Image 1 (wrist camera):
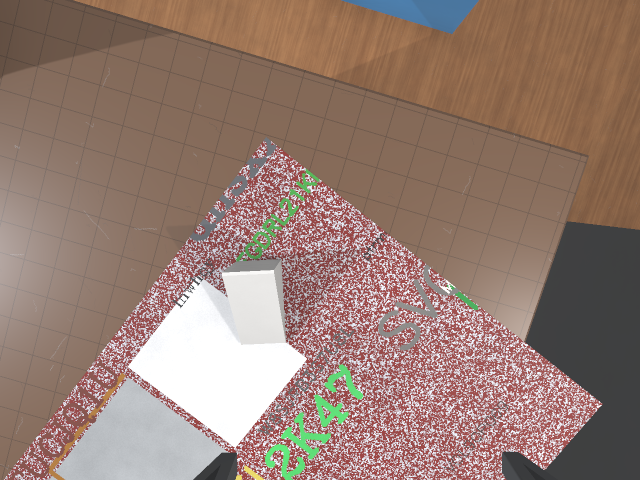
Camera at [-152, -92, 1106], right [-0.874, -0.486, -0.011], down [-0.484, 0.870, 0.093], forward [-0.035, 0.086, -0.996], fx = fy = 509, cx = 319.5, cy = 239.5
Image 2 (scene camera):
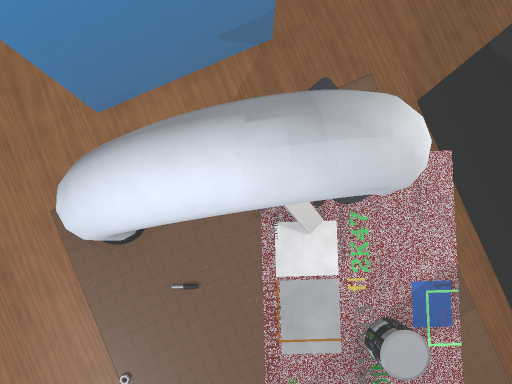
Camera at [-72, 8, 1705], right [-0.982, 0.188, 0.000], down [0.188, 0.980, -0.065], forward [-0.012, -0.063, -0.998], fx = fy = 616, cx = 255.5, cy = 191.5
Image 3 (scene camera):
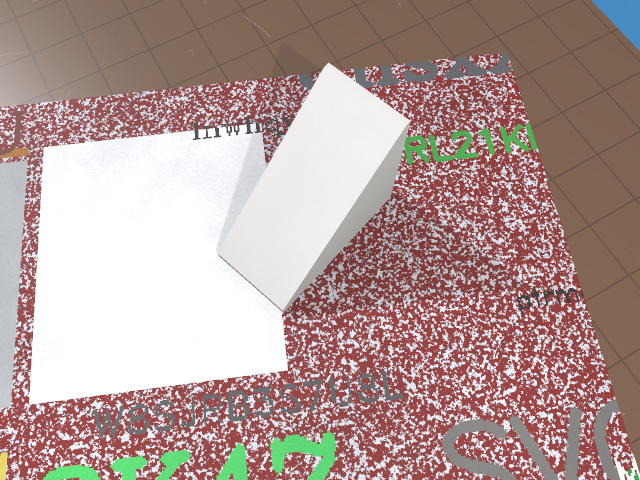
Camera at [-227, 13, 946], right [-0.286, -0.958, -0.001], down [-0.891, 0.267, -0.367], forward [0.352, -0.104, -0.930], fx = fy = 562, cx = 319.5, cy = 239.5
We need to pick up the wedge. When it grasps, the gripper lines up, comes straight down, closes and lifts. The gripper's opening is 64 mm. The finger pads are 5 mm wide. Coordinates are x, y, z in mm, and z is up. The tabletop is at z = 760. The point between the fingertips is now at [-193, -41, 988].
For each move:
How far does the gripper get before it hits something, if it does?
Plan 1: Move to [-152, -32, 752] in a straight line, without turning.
About 186 mm
